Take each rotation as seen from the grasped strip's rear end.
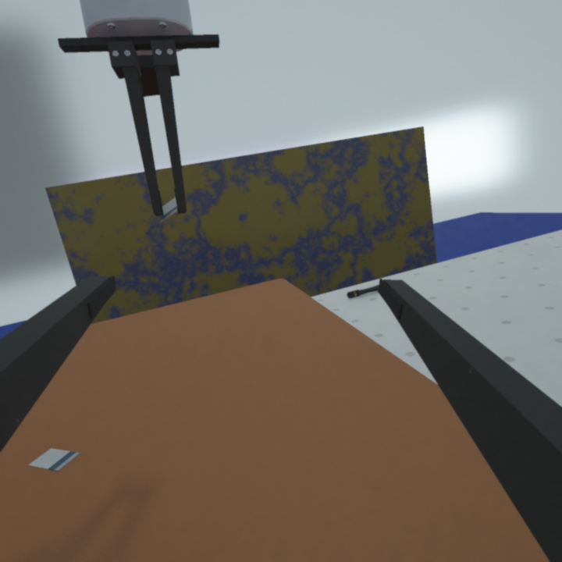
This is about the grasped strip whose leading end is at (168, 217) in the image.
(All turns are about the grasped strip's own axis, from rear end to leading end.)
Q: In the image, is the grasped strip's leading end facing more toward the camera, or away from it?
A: Toward

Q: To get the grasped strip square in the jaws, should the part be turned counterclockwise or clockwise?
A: Counterclockwise
